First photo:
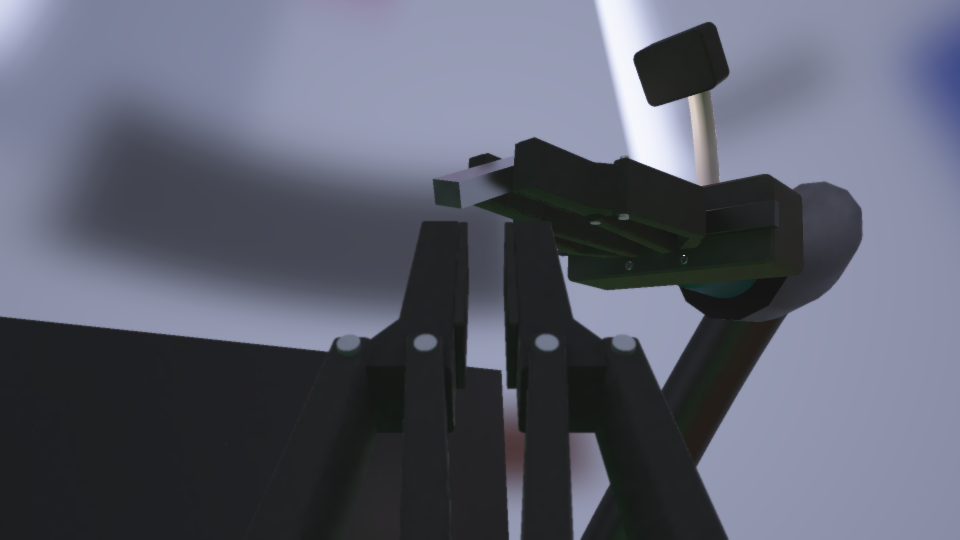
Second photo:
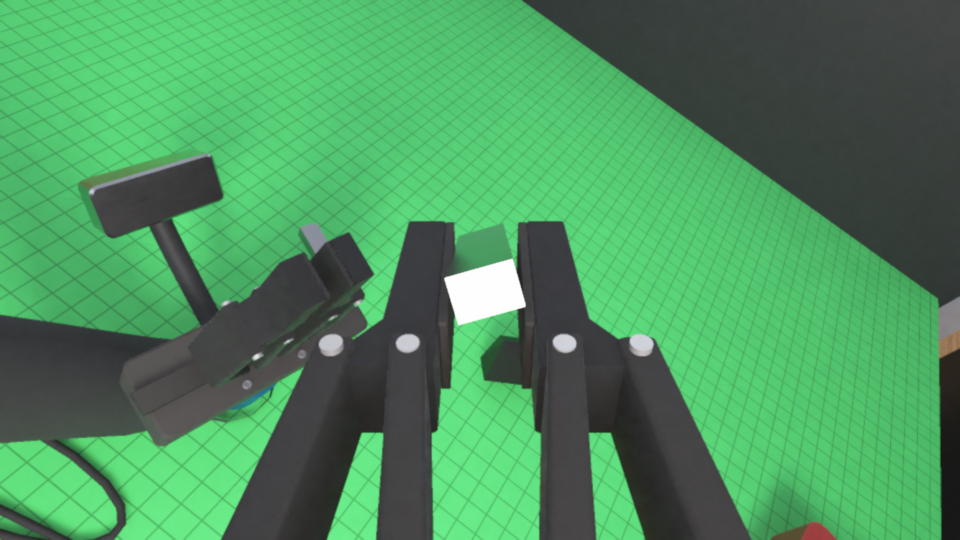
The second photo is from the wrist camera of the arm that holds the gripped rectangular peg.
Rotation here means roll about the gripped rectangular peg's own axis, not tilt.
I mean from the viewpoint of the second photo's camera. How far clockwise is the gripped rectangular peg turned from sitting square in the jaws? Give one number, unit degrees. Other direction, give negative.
-16
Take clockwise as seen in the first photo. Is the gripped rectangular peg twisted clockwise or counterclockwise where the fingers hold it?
Clockwise
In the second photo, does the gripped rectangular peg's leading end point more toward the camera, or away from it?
Away
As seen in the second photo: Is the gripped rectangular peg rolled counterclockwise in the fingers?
Yes
